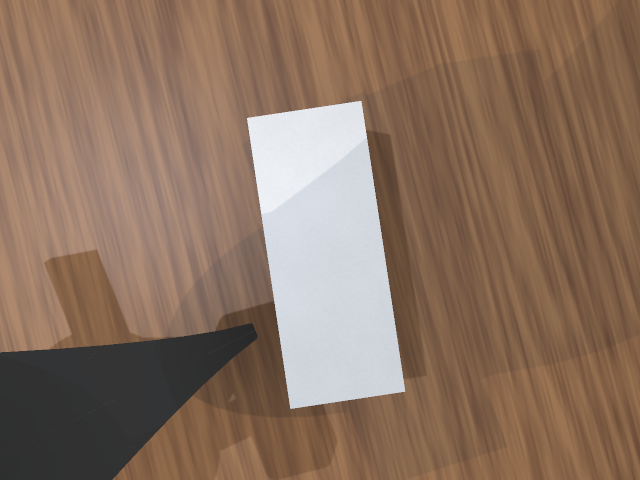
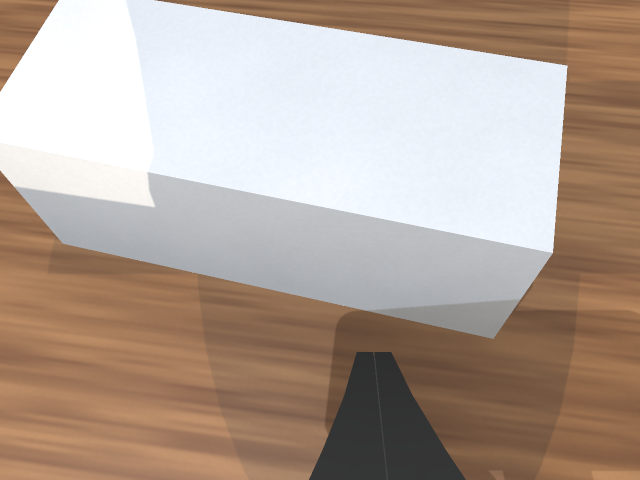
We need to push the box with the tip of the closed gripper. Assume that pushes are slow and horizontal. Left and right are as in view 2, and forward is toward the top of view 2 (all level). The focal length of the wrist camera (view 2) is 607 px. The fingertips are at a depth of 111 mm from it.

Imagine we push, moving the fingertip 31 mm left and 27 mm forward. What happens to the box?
It slides, and turns clockwise by about 10° (seen from above).

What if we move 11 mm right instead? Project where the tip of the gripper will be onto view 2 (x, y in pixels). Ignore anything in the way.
(432, 375)

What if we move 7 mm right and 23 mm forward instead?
(403, 263)
